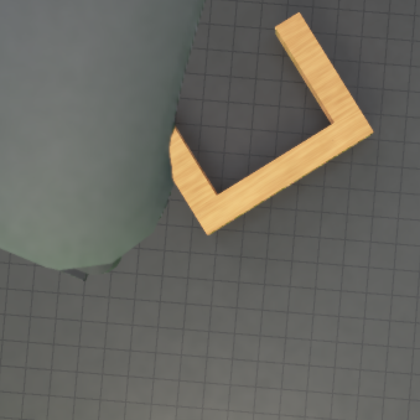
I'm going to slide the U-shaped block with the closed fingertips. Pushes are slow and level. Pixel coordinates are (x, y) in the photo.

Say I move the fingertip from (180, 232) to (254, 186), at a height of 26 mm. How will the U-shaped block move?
It slides, and turns counterclockwise by about 15° (seen from above).
